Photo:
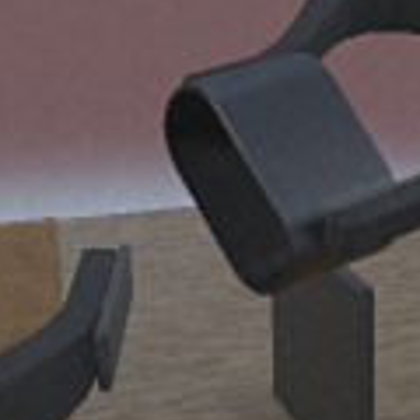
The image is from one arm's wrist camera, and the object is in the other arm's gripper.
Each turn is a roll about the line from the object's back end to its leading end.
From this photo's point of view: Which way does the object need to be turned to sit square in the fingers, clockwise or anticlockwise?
anticlockwise

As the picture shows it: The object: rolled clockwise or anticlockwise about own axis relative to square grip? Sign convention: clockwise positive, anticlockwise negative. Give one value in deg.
+25.7

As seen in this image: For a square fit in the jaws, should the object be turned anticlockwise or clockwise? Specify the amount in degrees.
anticlockwise, 25.7 degrees
